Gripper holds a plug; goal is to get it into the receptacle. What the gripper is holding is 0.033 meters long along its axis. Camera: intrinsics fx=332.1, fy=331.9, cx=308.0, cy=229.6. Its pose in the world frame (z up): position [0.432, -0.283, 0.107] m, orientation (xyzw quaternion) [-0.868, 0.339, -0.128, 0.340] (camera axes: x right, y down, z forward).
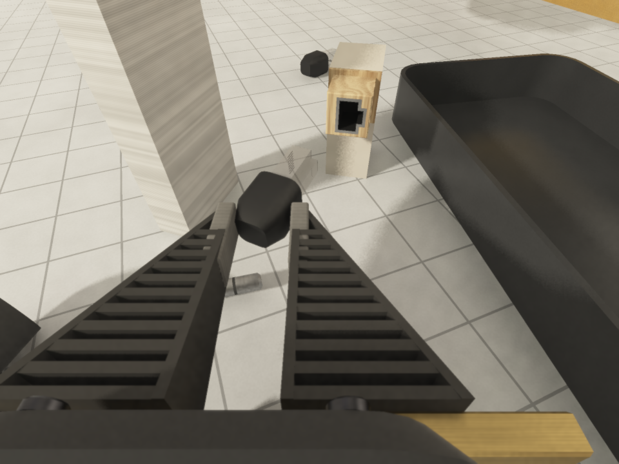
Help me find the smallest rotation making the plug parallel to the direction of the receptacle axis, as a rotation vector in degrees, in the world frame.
[-4, 5, 14]
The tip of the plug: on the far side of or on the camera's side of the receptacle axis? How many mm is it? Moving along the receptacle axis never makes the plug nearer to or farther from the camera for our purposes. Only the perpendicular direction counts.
Far side, 3 mm
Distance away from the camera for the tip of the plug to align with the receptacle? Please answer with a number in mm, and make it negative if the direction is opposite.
-3
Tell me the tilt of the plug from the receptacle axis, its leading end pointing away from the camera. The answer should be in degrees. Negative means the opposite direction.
-9.2
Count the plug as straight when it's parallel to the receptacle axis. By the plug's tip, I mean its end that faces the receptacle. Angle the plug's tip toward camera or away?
away
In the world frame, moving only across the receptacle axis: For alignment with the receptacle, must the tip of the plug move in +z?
Yes
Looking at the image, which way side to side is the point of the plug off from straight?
Right
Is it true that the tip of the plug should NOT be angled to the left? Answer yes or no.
no
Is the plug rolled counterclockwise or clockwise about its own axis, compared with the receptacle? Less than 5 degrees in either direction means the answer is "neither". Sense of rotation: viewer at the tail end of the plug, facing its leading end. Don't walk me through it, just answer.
neither
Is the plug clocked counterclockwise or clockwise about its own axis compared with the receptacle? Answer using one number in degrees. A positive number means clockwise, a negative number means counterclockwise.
0.0
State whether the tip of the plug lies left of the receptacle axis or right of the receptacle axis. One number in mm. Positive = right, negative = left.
-10
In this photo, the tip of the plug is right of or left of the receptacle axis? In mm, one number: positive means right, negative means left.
-10
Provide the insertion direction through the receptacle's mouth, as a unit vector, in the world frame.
[0.81, 0.58, 0.00]
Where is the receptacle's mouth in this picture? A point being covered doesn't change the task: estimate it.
(347, 116)
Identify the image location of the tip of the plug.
(302, 160)
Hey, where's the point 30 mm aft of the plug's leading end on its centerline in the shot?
(256, 227)
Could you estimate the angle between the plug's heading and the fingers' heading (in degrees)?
27.9 degrees
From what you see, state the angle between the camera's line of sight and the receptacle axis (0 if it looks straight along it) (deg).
28.8 degrees
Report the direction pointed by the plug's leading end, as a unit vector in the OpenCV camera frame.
[0.43, -0.73, 0.53]
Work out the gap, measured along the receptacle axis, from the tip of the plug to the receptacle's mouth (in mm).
30 mm
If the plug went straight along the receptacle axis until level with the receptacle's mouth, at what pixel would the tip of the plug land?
(319, 115)
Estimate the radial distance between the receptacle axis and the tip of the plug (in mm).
11 mm
